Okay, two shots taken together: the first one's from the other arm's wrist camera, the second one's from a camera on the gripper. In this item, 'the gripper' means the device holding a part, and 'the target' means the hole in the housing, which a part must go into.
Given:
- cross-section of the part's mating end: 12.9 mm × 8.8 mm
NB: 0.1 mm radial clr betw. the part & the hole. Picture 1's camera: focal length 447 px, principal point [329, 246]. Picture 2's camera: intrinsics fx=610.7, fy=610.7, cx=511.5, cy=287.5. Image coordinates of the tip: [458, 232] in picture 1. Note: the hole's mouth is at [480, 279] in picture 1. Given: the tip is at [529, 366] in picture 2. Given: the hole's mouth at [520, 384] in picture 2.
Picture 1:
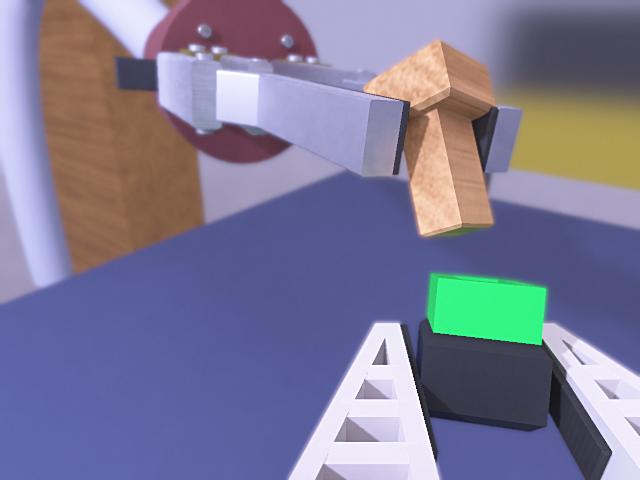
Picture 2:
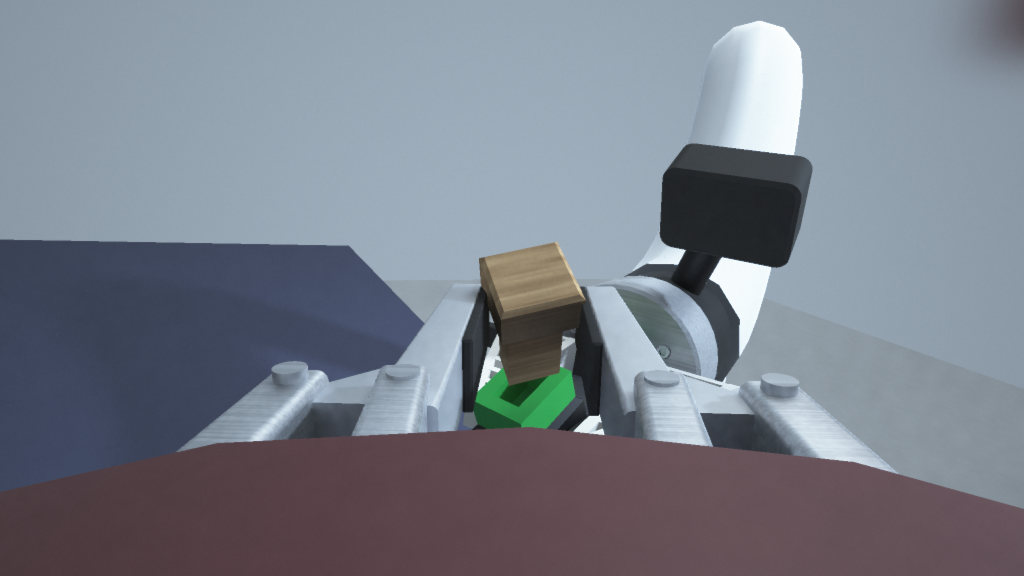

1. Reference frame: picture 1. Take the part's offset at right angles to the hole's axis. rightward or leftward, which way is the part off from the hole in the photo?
leftward

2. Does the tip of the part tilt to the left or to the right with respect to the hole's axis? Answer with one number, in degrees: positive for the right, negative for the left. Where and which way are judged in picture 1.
16

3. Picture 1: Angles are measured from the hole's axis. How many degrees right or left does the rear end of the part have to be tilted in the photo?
16° right.

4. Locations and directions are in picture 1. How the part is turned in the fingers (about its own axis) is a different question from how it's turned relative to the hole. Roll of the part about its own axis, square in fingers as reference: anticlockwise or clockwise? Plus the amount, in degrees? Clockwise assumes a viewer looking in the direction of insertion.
18° anticlockwise

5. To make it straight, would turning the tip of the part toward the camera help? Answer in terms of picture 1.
No

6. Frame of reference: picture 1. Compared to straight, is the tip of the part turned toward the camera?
Yes

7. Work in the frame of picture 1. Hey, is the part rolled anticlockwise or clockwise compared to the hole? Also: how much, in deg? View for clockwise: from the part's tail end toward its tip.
36° clockwise

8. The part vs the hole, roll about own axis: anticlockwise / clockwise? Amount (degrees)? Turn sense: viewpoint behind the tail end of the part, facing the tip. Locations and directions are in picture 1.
36° clockwise

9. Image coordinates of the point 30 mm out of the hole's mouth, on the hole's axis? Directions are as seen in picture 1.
[494, 123]

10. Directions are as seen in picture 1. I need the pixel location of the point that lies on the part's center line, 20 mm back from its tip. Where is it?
[437, 134]

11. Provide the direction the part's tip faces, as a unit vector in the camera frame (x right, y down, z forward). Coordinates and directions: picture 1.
[0.17, 0.98, -0.13]

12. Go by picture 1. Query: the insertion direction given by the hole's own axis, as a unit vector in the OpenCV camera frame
[-0.09, 1.00, 0.00]

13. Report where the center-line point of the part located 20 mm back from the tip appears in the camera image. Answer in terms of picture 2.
[530, 315]

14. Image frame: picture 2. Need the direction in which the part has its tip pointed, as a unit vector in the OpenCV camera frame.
[0.01, 0.67, 0.74]

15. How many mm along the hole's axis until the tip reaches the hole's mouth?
9 mm

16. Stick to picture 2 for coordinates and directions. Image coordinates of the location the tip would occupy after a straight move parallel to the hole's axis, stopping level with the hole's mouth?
[534, 391]

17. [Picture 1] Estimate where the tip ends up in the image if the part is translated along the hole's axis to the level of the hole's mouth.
[454, 276]
